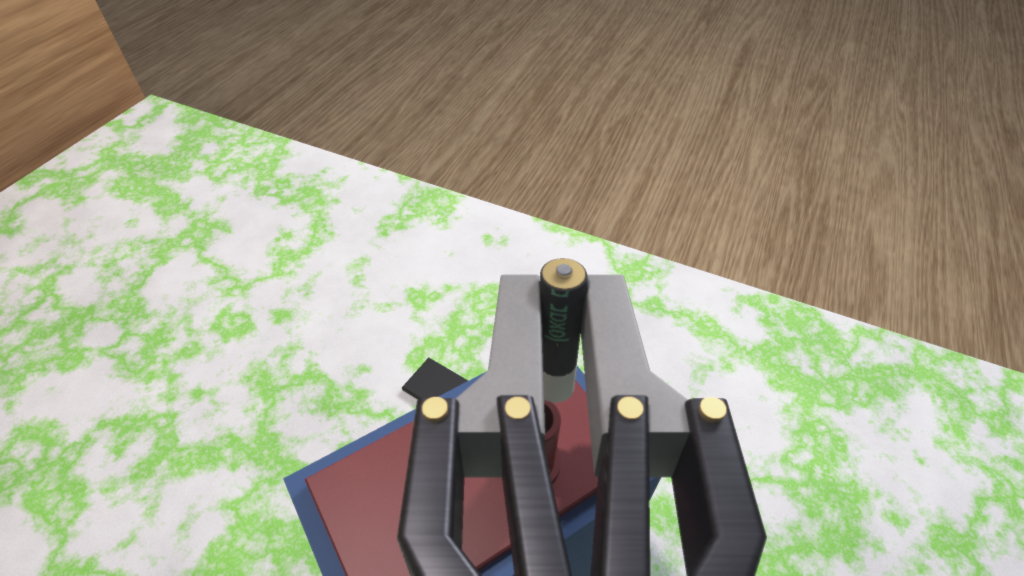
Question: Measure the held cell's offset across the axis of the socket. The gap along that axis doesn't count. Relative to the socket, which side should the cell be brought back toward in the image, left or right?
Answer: Left

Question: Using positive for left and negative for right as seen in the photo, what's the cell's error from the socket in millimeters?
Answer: -4.9 mm

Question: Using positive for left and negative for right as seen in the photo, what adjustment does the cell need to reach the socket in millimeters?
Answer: +4.9 mm

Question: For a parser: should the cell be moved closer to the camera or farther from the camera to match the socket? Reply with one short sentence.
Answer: It should be moved closer to the camera.

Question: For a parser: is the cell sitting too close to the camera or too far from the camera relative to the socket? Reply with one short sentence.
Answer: It is too far from the camera.

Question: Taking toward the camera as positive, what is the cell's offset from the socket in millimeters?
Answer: -5.4 mm

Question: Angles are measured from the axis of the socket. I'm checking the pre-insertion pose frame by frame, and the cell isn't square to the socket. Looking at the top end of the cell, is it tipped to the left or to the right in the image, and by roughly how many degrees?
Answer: To the left, about 2°

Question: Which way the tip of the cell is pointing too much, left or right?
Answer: It points too much to the right.

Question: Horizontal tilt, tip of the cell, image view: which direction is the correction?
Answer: Left

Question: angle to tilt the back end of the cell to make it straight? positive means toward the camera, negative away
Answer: +4°

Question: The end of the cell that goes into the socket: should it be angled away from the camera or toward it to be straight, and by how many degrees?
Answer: Away from the camera, 4°
